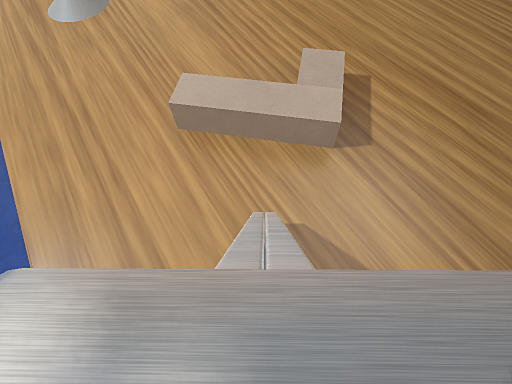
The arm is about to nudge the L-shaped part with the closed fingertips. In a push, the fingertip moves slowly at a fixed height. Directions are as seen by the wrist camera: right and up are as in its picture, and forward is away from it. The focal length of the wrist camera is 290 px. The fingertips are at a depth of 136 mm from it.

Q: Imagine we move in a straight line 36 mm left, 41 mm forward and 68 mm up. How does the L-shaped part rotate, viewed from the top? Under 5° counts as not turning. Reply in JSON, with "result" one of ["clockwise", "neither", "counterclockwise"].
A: {"result": "clockwise"}

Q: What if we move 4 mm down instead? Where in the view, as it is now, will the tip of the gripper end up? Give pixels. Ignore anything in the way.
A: (264, 231)
